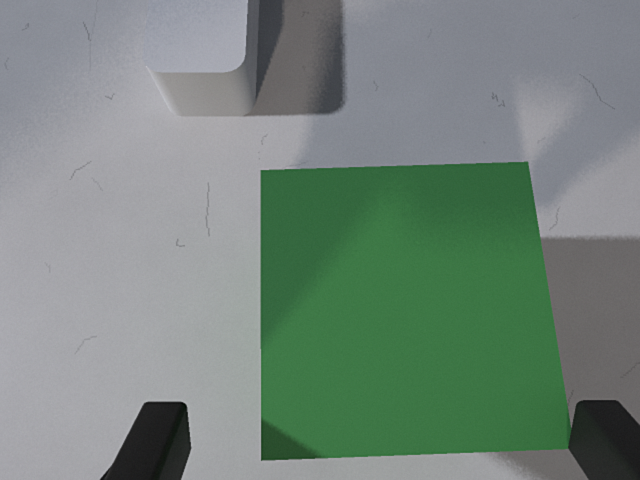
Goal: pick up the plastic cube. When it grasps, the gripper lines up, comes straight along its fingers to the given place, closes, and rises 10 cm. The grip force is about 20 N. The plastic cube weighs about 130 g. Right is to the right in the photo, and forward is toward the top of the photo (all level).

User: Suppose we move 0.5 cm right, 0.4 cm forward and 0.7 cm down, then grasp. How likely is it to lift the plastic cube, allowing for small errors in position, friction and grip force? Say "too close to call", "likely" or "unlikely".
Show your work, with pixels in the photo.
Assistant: Open fingertips: [229, 401] and [578, 400]
Their height above the table: 4.8 cm
Way in: clear.
The fingers overlap it by 0.7 cm from their tips.
Width at the pads: 5.1 cm
Once gripped, the pads press on it head-on.
Weight: about 130 g
Center of mass: [387, 318]
The pads can hold that.
Answer: likely

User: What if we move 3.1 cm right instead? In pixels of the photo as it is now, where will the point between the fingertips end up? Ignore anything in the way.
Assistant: [570, 425]

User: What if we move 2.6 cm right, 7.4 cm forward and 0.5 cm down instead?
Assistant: [490, 52]

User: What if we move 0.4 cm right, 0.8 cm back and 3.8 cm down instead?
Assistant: [378, 451]
